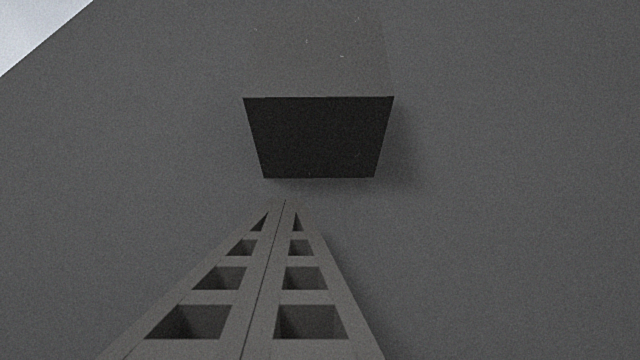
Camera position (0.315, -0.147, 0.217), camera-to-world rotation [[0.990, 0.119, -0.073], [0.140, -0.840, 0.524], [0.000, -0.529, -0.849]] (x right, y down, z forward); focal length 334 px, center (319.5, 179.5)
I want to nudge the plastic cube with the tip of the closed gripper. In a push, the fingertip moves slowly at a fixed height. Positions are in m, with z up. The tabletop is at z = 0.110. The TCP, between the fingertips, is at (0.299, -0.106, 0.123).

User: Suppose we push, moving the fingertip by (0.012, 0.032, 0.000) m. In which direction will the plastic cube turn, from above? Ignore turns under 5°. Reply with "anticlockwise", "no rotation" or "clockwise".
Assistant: anticlockwise

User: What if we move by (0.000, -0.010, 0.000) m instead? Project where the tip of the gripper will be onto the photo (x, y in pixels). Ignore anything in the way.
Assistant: (280, 257)

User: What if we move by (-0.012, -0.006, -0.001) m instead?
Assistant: (245, 238)

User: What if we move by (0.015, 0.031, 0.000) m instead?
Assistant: (346, 150)
